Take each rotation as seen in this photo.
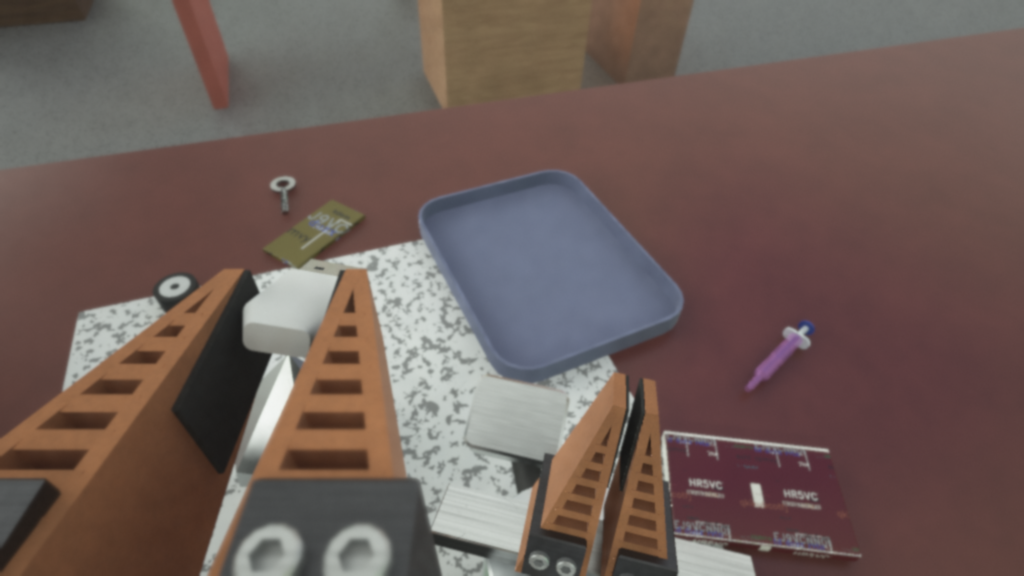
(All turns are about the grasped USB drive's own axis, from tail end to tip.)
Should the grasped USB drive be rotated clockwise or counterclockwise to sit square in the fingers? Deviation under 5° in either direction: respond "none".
Counterclockwise
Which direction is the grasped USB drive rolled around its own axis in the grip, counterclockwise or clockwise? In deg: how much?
11° clockwise
